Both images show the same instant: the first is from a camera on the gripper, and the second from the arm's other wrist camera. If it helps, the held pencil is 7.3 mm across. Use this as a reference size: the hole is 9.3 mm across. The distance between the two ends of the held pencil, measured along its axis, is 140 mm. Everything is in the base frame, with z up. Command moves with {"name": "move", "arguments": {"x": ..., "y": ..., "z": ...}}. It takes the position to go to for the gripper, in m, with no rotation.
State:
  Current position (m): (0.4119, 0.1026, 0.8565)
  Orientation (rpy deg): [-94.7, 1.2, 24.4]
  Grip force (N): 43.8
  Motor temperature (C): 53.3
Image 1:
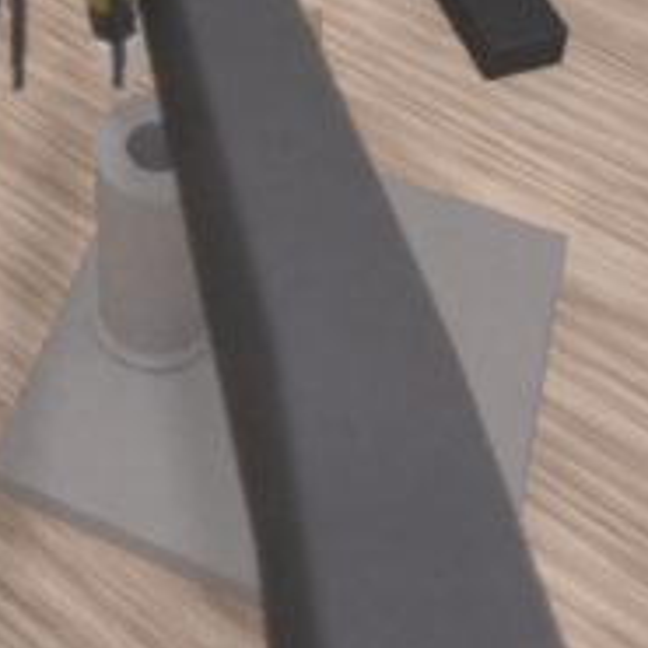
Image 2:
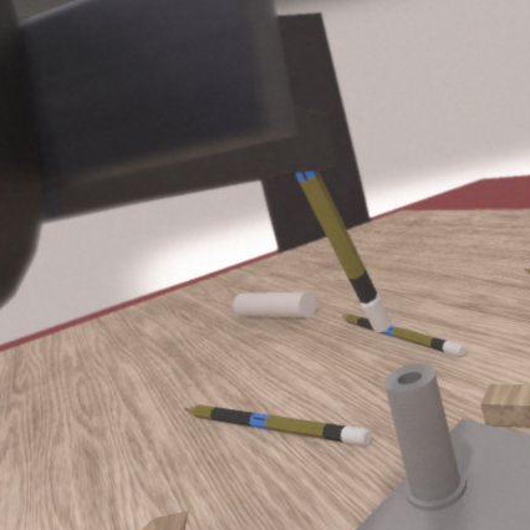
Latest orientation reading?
[-94.7, 1.2, 24.4]
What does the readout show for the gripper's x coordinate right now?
0.4119 m
